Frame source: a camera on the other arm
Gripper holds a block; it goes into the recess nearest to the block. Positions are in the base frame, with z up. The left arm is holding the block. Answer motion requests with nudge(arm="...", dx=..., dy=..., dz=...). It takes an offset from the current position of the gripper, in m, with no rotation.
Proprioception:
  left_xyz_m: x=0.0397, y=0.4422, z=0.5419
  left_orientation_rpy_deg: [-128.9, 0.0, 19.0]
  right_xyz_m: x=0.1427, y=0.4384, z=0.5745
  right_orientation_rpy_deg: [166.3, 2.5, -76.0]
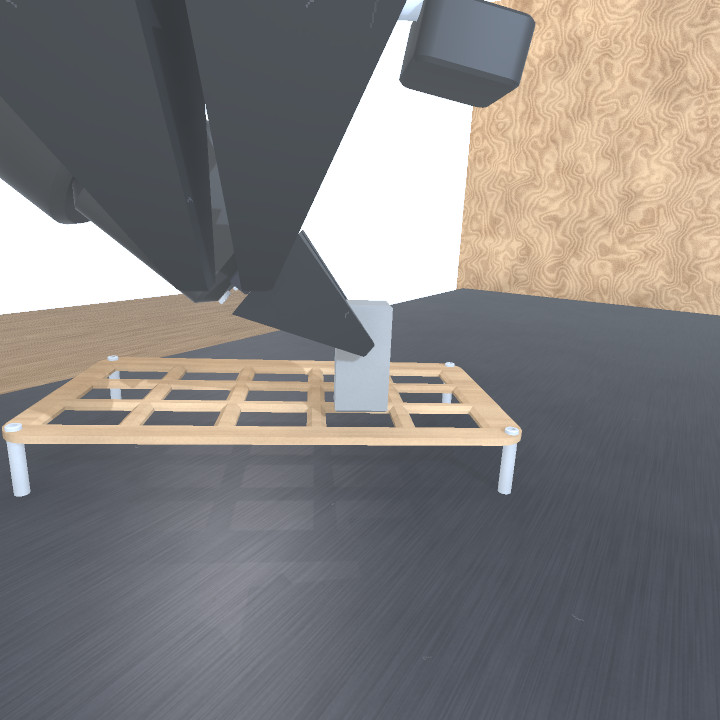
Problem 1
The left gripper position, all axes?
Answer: x=0.0397, y=0.4422, z=0.5419
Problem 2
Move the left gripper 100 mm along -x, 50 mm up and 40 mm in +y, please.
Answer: nudge(arm="left", dx=-0.1000, dy=0.0400, dz=0.0500)
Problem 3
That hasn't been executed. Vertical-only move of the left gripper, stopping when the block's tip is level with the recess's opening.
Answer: nudge(arm="left", dx=0.0000, dy=0.0000, dz=-0.0037)
